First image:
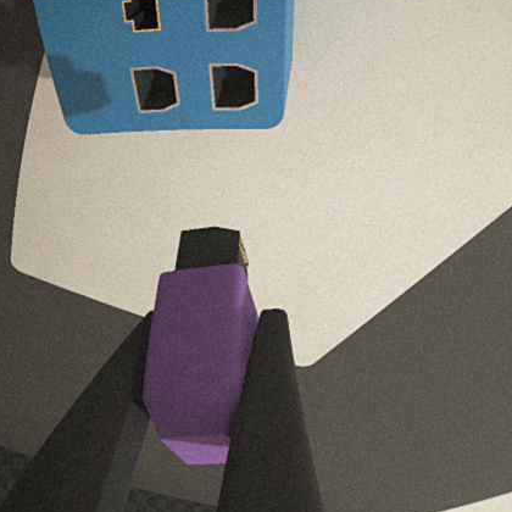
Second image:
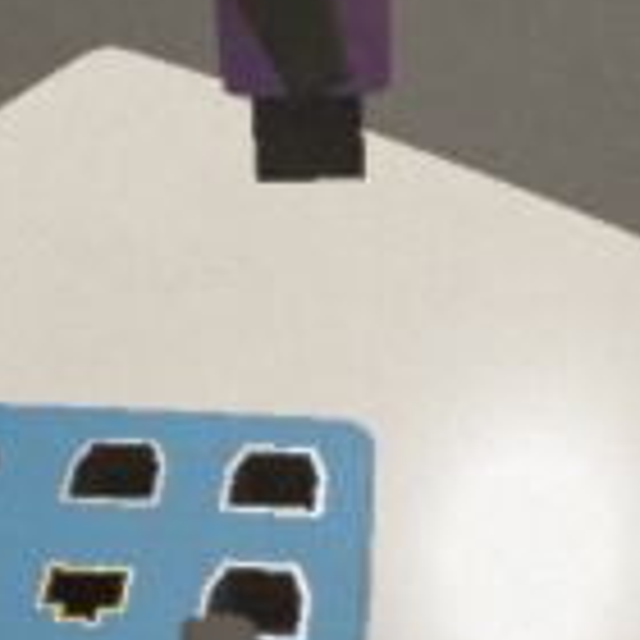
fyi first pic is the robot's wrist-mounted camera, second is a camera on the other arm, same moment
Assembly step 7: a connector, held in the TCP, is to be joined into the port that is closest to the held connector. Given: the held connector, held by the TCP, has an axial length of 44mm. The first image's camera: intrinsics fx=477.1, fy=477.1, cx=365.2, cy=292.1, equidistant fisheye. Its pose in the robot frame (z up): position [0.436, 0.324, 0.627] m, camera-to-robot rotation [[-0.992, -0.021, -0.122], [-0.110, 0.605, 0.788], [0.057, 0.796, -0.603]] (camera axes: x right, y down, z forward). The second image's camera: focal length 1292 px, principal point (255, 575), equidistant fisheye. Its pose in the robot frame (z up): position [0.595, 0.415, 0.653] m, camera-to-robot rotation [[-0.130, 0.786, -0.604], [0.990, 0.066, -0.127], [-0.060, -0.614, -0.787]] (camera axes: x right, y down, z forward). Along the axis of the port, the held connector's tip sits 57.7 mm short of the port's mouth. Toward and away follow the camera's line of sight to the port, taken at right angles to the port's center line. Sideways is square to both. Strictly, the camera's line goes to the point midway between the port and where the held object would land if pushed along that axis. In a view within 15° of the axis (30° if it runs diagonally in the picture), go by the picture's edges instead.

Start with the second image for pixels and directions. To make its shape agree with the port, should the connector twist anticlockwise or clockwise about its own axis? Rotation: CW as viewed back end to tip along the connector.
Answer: Clockwise
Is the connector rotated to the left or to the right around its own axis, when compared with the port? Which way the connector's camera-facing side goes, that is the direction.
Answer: Right
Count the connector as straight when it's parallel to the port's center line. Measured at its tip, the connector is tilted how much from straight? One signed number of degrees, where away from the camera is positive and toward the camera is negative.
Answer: -4.1°
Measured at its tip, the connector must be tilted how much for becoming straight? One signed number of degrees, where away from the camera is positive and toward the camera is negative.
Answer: +4.1°
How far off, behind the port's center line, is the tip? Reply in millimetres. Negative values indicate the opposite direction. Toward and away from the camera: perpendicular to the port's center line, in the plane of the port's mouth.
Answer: 3.2
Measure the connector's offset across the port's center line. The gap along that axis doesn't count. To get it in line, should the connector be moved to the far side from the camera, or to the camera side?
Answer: To the camera side, 3.2 mm.
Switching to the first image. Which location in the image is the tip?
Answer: (217, 248)
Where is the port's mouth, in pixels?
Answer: (234, 87)
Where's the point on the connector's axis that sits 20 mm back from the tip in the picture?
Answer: (210, 328)
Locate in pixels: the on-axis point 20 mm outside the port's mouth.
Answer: (222, 123)
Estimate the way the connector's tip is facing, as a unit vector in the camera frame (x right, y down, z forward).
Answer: [-0.13, -0.79, 0.60]
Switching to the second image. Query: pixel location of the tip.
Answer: (309, 159)
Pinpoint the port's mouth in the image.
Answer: (275, 479)
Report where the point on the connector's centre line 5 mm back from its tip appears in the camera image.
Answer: (308, 126)
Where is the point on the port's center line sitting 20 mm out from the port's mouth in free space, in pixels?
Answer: (268, 388)
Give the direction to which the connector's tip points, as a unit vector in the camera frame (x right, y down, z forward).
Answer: [0.06, 0.67, 0.74]
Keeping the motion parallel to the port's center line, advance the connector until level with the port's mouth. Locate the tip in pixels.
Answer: (320, 462)
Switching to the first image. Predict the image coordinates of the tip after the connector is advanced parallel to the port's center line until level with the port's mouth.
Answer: (249, 106)
